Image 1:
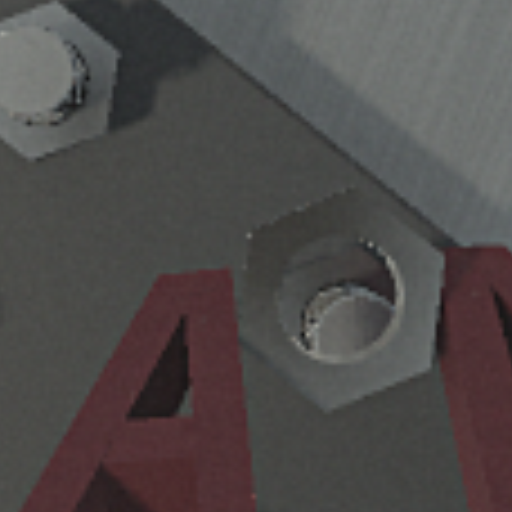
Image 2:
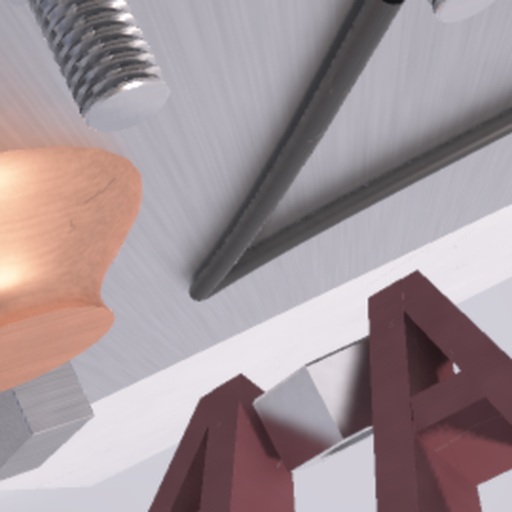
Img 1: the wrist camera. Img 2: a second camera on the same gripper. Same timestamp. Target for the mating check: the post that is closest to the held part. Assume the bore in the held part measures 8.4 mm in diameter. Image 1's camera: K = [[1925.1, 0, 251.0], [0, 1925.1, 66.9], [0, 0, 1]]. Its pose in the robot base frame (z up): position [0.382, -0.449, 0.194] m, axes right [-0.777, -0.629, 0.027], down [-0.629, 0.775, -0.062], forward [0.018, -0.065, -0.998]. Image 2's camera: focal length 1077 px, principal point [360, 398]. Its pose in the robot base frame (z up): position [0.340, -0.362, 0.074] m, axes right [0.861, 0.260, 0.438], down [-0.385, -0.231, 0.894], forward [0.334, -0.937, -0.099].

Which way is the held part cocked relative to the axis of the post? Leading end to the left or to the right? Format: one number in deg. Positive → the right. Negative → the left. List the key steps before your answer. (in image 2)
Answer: Leading end at [327, 365]
10 mm back along its center line: [381, 468]
If it were straight, that would be at [378, 470]
The difference has a component of 3.0 px to the right
At about 11.72 px/mm, that's 3.0 / 11.72 = 0.3 mm
Its rear end leans asin(0.3 / 10) = 2° that way, so its leading end points to the left
So: -2

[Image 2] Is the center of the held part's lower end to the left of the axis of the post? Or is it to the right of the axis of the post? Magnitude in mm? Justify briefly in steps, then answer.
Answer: Leading end at [327, 365], post at [128, 108]
Gap along the axis ≈ 26.9 mm
Pushed straight on, it lands at [195, 96]
Its miss has a component of 65.7 px to the right
Scale that way ≈ 11.51 px/mm
Offset = 65.7 / 11.51 = 5.7 mm
So: Right, 5.7 mm

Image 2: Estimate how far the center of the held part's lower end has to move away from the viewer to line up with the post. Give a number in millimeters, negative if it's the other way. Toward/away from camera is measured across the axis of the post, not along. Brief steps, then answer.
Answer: Leading end at [327, 365], post at [128, 108]
Gap along the axis ≈ 26.9 mm
Pushed straight on, it lands at [195, 96]
Its miss has a component of 16.8 px away from the viewer
Scale that way ≈ 4.88 px/mm
Offset = 16.8 / 4.88 = 3.4 mm
So: -3.4
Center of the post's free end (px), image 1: [361, 340]
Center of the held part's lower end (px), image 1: [335, 294]
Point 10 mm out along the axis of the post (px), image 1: [372, 351]
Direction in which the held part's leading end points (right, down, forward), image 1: [0.00, 0.07, 1.00]
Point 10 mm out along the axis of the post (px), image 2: [178, 211]
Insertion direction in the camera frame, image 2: [-0.44, -0.89, 0.10]
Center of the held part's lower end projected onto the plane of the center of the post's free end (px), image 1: [312, 276]
